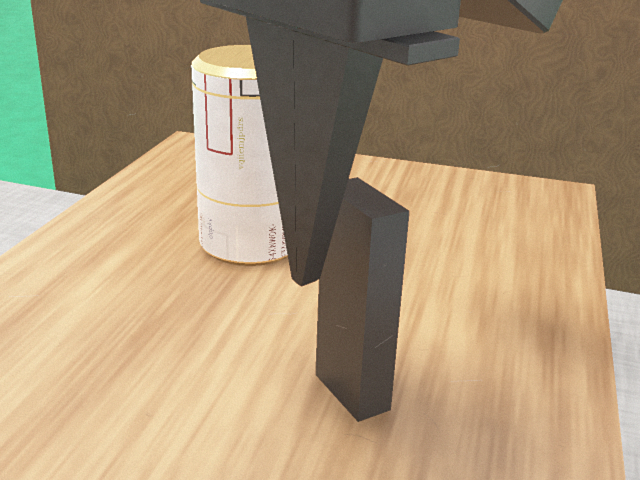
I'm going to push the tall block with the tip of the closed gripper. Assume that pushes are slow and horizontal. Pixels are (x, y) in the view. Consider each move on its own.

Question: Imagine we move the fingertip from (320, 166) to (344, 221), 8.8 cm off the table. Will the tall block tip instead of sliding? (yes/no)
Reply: yes

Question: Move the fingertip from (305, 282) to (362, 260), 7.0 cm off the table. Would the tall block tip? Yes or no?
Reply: Yes
